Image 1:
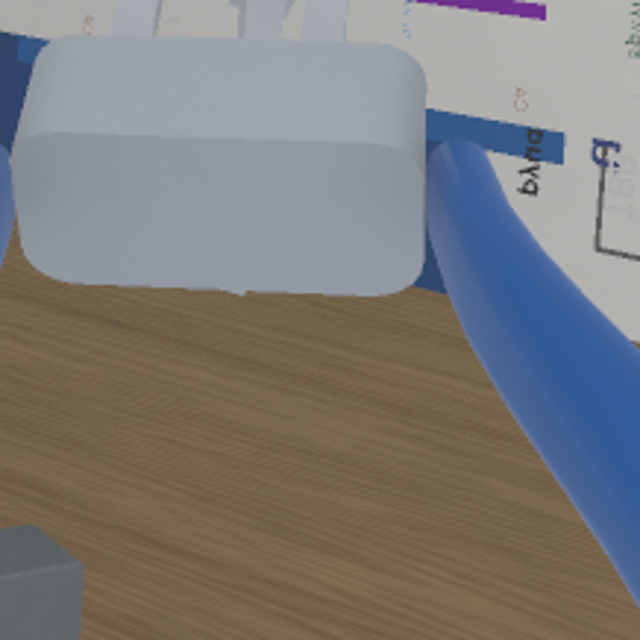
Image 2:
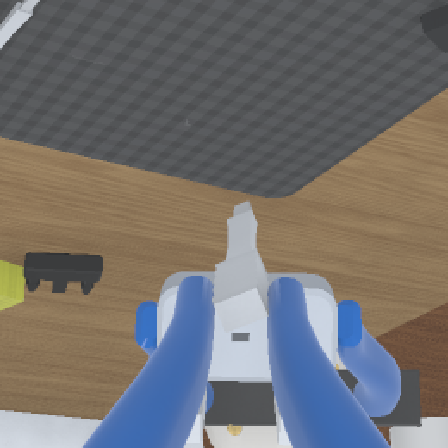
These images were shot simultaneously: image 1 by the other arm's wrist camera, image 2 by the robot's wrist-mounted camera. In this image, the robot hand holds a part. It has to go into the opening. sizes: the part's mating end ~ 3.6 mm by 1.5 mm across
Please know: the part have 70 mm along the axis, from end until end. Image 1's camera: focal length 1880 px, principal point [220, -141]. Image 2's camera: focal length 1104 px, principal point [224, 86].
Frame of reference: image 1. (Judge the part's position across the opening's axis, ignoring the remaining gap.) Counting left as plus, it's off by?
-4 mm
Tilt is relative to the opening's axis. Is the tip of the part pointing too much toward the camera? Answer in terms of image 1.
No
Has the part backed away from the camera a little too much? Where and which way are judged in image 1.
Yes
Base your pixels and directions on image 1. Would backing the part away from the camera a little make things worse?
Yes
